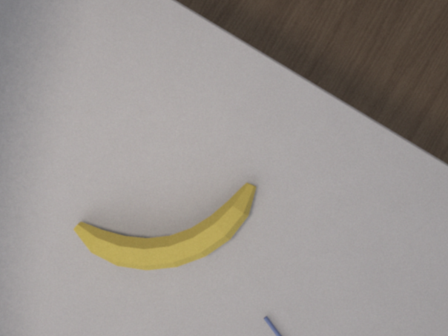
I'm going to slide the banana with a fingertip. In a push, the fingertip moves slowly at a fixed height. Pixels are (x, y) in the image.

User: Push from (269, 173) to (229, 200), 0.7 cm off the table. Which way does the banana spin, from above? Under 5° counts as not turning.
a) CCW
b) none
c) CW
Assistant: b

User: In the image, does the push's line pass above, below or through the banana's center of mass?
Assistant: Through it

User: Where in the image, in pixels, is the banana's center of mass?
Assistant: (170, 240)
